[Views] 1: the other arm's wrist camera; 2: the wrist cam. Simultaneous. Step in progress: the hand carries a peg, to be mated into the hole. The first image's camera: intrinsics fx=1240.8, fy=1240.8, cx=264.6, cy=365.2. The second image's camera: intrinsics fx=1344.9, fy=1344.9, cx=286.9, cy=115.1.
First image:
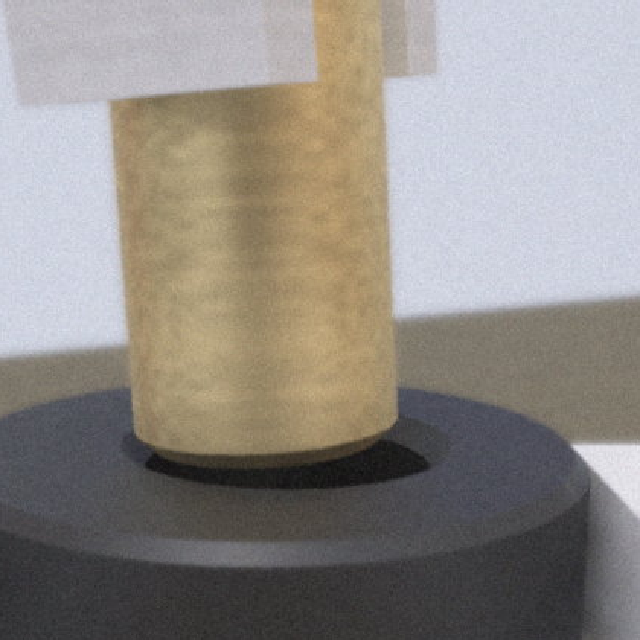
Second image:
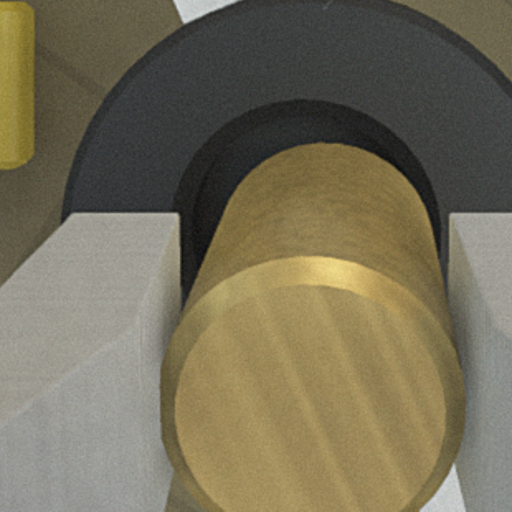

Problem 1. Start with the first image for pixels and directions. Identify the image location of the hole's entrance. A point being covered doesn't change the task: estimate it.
[287, 440]
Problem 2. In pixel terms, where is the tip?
[267, 438]
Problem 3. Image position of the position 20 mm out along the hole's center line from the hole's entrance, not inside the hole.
[287, 203]
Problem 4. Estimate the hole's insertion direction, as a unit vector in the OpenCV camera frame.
[0.00, 0.98, 0.20]
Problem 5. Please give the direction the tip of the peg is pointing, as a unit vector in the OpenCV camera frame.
[0.06, 0.98, 0.18]
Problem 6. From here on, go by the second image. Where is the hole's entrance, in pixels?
[304, 234]
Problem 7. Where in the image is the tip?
[325, 244]
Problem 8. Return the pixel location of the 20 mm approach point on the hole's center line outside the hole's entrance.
[293, 278]
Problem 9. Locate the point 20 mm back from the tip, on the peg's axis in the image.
[320, 303]
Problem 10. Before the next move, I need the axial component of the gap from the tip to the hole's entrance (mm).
0.7 mm
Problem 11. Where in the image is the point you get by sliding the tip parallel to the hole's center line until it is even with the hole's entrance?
[326, 243]
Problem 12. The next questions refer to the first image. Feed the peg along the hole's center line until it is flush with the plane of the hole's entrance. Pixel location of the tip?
[267, 445]
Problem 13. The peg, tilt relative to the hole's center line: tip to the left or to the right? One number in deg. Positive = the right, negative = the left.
3
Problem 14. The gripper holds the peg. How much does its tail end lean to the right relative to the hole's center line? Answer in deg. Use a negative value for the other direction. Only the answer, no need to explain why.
-3
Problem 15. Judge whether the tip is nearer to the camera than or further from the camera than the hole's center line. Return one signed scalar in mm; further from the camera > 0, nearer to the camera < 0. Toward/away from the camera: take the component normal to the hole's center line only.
-1.7
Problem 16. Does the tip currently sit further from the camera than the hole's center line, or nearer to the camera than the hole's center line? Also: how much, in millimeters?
Nearer, 1.7 mm
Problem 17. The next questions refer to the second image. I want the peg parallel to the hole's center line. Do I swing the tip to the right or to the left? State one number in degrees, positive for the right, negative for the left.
1
